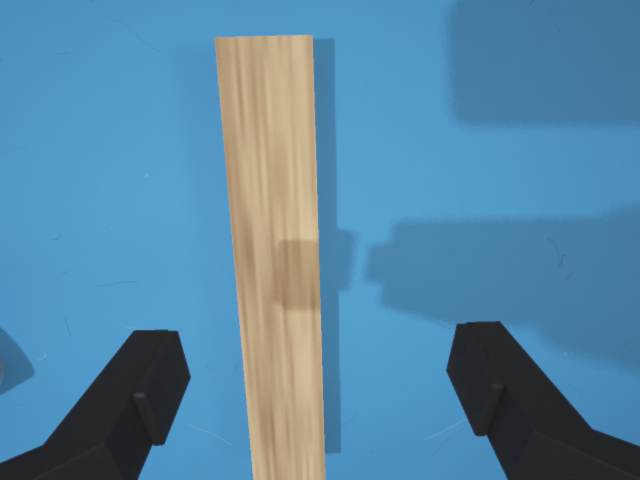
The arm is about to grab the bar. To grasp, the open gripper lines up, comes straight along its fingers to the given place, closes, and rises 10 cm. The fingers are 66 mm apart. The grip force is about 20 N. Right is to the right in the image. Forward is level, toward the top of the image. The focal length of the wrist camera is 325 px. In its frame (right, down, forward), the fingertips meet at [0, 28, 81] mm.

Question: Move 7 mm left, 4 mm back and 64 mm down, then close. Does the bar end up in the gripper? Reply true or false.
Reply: true

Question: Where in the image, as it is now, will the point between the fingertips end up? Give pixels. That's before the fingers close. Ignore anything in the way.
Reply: [300, 279]

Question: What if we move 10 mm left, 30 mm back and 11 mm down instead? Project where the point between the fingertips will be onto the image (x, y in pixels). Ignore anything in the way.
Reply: [284, 420]

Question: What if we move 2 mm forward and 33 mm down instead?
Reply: [317, 293]

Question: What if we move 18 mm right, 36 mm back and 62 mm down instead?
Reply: [355, 347]

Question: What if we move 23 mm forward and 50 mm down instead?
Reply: [316, 224]

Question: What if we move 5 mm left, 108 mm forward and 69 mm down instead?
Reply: [304, 0]

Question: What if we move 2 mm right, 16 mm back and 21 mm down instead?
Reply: [325, 359]

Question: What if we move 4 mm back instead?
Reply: [318, 363]
